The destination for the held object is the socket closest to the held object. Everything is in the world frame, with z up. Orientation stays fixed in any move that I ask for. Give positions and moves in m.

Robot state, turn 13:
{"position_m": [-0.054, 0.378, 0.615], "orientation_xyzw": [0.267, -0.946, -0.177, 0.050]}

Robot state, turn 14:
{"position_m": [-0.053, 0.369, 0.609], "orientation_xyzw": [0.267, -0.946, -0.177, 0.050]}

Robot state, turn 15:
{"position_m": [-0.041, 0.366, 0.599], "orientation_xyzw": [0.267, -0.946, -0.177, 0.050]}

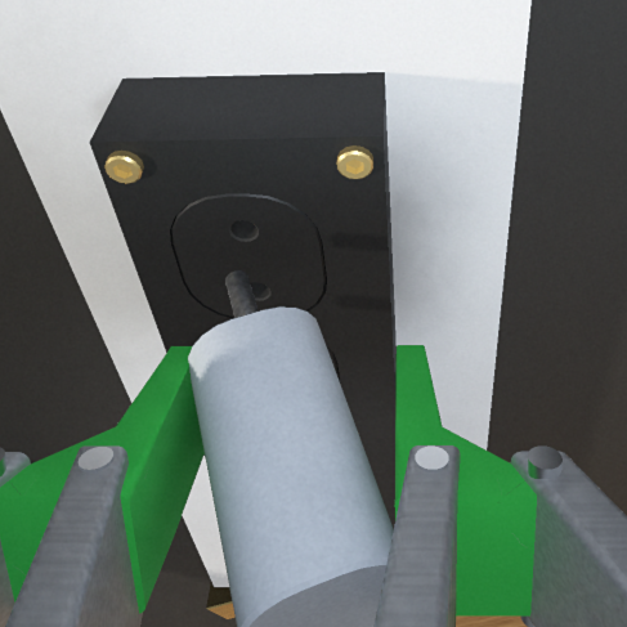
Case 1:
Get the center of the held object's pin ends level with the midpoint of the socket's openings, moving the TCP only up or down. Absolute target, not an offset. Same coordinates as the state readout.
[-0.041, 0.366, 0.587]

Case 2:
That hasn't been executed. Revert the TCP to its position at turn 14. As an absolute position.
[-0.053, 0.369, 0.609]

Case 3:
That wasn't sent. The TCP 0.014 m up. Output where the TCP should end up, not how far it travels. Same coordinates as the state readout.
[-0.041, 0.366, 0.613]
